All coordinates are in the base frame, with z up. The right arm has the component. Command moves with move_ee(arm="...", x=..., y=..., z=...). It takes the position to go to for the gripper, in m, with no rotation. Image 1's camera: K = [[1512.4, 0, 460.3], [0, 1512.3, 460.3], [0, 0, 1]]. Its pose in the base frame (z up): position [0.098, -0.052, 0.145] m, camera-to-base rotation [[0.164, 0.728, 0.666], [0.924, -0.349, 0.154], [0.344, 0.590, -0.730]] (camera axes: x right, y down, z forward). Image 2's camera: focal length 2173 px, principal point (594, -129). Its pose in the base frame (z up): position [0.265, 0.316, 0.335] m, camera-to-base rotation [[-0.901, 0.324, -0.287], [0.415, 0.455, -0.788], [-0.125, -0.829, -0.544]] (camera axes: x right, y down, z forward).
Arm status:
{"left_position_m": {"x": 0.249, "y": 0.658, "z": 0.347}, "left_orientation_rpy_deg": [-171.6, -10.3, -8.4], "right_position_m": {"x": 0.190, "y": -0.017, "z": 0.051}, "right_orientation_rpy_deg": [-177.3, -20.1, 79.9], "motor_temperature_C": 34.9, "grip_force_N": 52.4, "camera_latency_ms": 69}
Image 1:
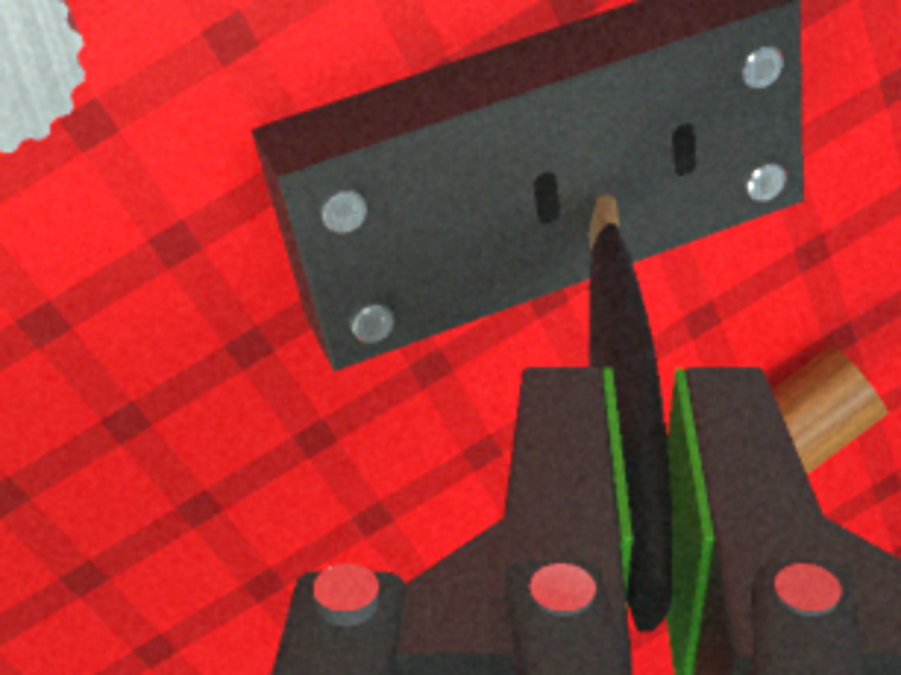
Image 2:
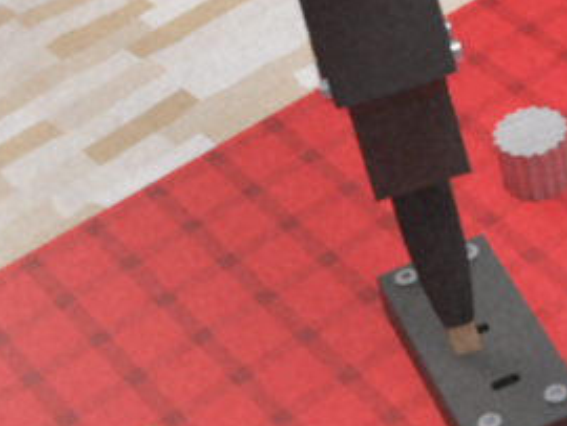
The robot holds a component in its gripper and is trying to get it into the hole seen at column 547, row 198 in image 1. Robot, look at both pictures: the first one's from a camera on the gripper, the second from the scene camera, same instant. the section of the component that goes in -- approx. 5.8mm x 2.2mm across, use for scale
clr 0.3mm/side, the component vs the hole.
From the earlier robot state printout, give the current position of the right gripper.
{"x": 0.190, "y": -0.017, "z": 0.051}
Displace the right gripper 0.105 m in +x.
move_ee(arm="right", x=0.295, y=-0.017, z=0.051)
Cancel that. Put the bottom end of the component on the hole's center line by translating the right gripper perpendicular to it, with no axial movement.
move_ee(arm="right", x=0.186, y=-0.023, z=0.051)
